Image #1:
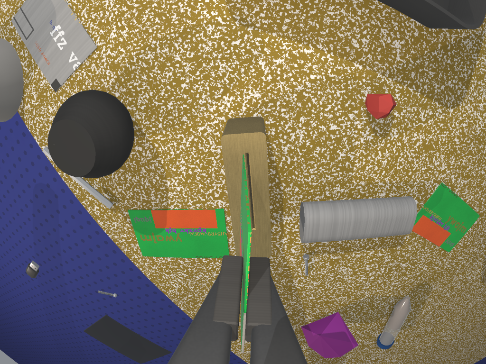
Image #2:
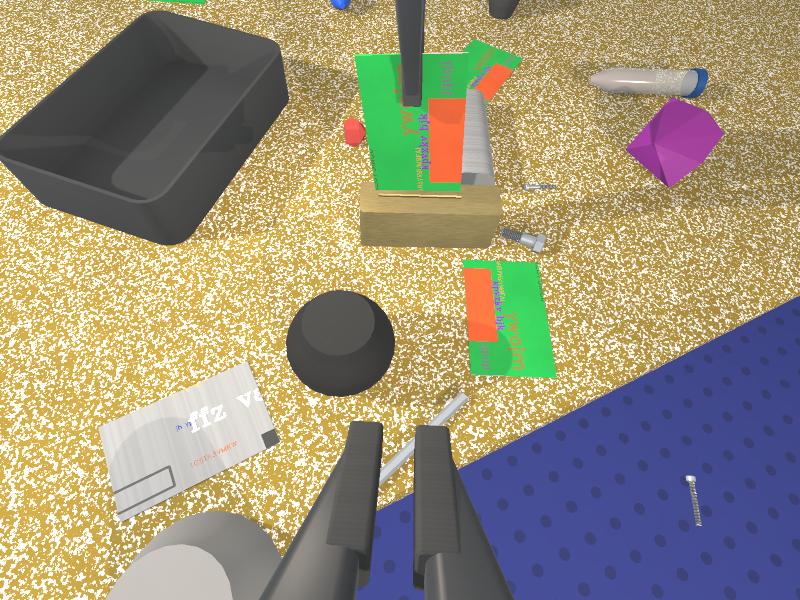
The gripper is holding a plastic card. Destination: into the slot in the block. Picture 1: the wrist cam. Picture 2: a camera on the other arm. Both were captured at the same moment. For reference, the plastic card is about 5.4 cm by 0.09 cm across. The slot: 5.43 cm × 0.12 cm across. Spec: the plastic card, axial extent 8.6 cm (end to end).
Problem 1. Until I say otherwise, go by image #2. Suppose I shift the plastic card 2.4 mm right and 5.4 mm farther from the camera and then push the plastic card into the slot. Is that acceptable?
Not yet. Tilt the plastic card's back end 8 degrees right and 3 degrees closer to the camera, pivoting on its tip. Turn it 7 degrees counterclockwise, as seen from its back end. Then make that move, and guide it straight in.
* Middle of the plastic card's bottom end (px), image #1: (241, 199)
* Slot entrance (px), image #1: (250, 194)
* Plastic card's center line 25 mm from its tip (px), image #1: (242, 218)
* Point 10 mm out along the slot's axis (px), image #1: (250, 202)
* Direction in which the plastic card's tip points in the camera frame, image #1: [-0.02, -0.33, 0.94]
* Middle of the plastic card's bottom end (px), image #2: (417, 190)
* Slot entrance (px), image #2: (420, 196)
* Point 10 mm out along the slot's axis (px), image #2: (422, 185)
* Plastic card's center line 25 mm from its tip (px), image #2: (415, 158)
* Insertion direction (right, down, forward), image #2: [-0.05, 0.48, 0.88]
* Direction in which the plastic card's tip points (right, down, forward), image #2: [0.08, 0.53, 0.84]
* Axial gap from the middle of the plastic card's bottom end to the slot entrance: 10.9 mm
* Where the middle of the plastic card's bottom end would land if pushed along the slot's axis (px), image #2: (415, 201)
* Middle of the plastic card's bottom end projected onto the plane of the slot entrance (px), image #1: (242, 190)
